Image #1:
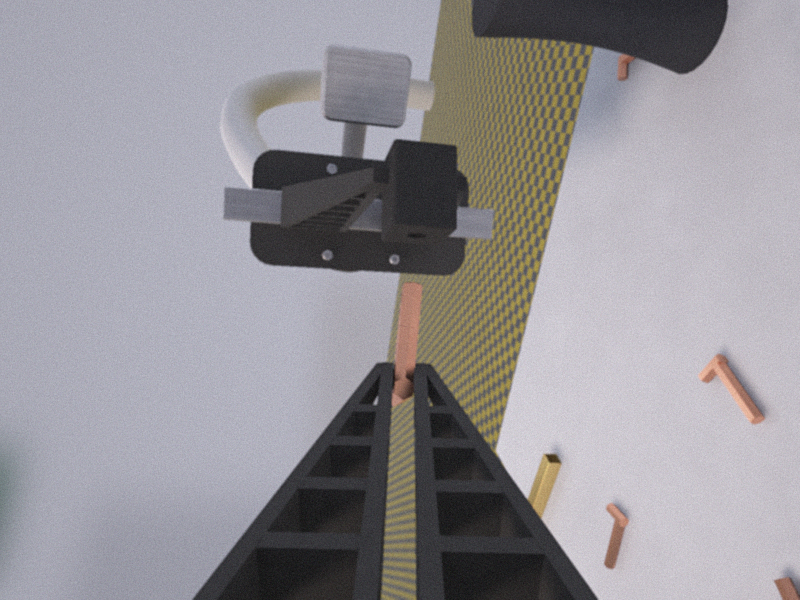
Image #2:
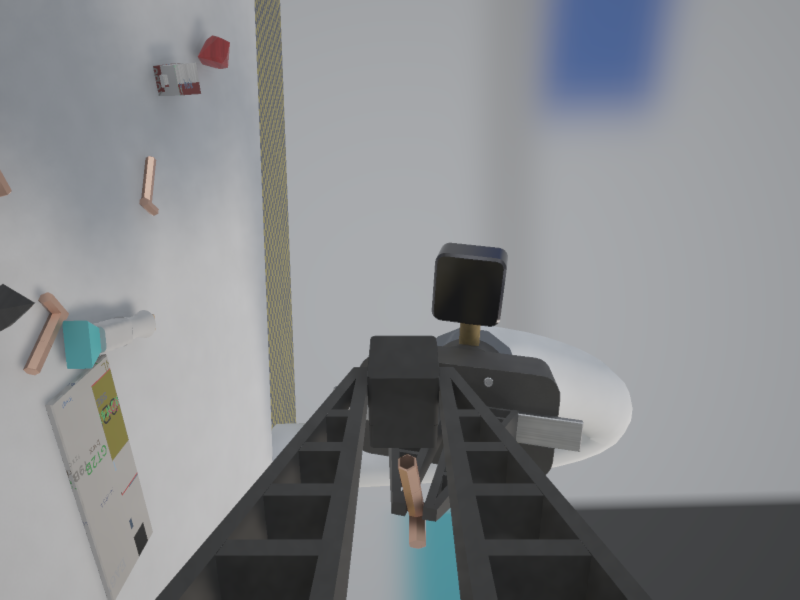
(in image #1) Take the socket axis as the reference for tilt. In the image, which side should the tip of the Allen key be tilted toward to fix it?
Left
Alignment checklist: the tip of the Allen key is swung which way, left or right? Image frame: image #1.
right
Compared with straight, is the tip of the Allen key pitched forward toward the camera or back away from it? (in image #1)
The tip is pitched back away from the camera.
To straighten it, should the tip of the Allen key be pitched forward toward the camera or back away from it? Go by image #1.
The tip should be pitched forward toward the camera.
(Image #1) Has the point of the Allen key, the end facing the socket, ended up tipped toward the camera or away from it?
Away from it
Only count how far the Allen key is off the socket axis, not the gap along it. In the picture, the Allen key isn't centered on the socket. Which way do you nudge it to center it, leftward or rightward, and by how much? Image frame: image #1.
Rightward, 1 mm
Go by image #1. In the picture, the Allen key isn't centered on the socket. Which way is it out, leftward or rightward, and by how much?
Leftward, 1 mm
